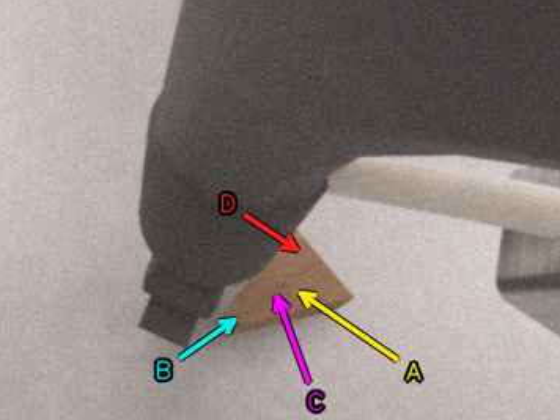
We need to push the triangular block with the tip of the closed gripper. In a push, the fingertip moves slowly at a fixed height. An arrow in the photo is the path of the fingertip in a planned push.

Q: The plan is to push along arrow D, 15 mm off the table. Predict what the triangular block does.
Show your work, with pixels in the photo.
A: The push goes from (245, 215) to (296, 248).
In the photo, it goes mostly right.
The center of mass is at (279, 287).
The push's line passes above the center of mass.
Pushing right, above the center of mass, turns it clockwise.
Answer: It slides, and turns clockwise by about 35° (seen from above).
